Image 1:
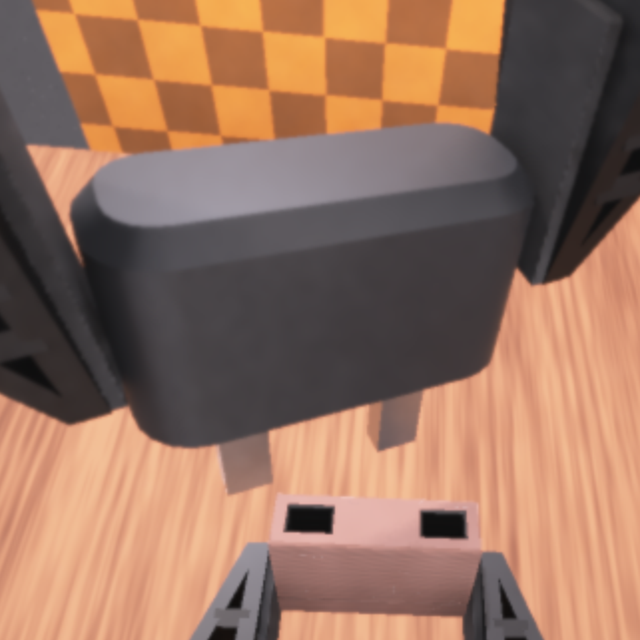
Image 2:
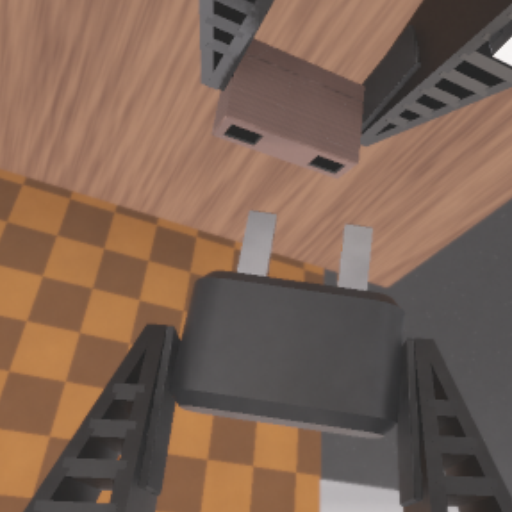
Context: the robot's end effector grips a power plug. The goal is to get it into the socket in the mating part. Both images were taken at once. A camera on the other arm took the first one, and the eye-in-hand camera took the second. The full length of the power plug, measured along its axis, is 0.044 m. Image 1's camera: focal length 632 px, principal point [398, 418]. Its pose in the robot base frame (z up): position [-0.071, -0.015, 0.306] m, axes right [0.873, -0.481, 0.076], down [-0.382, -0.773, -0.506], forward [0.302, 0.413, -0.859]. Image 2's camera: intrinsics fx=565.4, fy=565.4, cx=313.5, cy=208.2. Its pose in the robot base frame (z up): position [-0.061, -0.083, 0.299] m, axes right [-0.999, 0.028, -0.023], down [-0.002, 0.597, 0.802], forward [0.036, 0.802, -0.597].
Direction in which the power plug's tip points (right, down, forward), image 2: [0.13, -0.89, 0.44]
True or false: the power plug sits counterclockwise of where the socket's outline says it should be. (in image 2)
True.
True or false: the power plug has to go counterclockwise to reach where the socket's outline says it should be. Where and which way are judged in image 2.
False.
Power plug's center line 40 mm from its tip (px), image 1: [321, 205]
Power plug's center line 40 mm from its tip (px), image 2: [284, 401]
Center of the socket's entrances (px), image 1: [376, 521]
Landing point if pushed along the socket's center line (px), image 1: [325, 520]
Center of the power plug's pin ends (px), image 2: [310, 220]
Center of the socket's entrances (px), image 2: [286, 150]
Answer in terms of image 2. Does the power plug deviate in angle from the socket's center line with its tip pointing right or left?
Right
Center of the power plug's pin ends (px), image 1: [322, 459]
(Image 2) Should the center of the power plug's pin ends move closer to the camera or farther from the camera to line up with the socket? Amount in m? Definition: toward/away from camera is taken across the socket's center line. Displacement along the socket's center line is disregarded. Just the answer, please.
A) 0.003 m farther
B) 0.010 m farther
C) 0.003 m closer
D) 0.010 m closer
C
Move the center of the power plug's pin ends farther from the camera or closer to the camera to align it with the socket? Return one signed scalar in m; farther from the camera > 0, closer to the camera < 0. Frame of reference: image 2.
-0.003
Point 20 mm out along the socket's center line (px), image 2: [275, 227]
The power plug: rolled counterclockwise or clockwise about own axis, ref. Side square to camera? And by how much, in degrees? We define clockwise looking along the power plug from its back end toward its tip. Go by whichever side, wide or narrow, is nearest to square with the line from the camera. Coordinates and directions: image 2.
Counterclockwise, 1°
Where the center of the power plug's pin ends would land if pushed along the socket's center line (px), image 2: [317, 161]
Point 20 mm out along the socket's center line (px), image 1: [380, 441]
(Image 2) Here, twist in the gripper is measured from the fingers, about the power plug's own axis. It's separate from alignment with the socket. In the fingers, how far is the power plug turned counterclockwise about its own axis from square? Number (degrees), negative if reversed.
0
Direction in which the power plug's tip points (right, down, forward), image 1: [-0.09, 0.68, 0.73]
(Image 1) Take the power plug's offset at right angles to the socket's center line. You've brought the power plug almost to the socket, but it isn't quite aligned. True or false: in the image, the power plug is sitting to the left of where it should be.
True
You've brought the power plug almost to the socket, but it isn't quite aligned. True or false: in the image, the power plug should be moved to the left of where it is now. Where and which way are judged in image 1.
False
